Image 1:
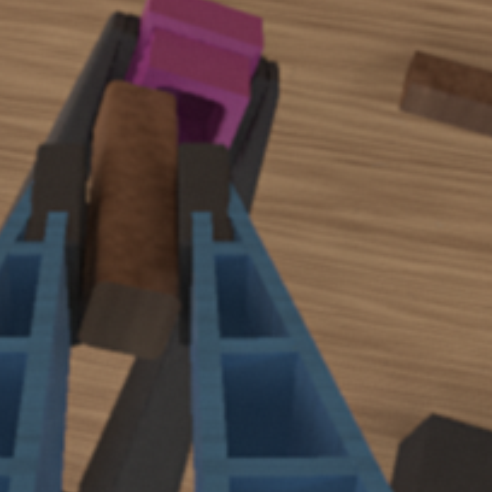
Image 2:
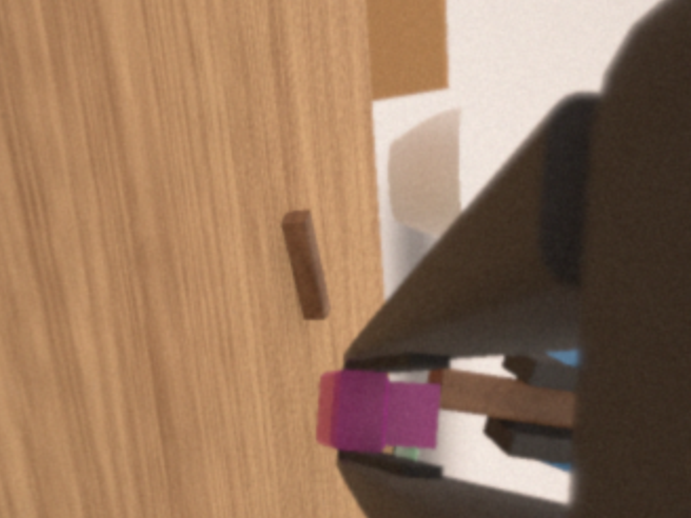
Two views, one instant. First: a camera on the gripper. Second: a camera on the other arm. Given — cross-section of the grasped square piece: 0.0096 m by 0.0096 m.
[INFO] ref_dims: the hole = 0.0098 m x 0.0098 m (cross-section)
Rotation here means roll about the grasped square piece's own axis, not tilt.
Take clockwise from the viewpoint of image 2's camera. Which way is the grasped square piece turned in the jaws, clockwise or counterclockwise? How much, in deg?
counterclockwise, 16°
